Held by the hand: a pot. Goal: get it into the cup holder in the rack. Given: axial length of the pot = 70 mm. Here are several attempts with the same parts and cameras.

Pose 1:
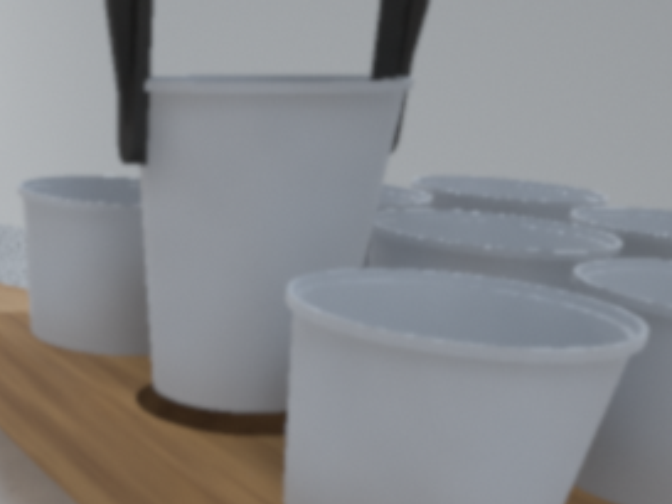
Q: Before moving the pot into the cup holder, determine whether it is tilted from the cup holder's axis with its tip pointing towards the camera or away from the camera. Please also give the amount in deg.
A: 0 degrees
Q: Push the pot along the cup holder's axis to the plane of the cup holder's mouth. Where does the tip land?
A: [238, 406]

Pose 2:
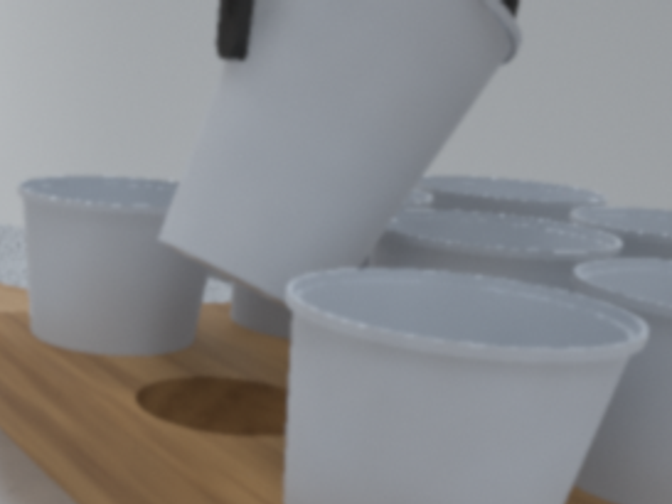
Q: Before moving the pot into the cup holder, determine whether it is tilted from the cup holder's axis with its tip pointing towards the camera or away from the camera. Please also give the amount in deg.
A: 13 degrees towards
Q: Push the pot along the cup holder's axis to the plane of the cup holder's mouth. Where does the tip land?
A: [222, 400]

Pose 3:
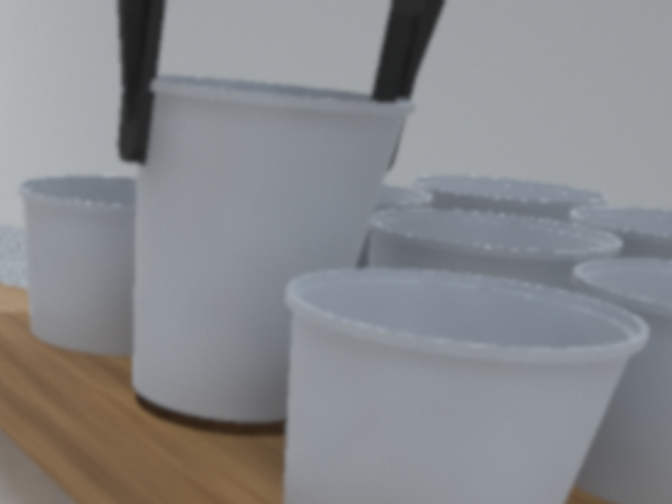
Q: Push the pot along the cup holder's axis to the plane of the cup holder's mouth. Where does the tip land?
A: [218, 404]
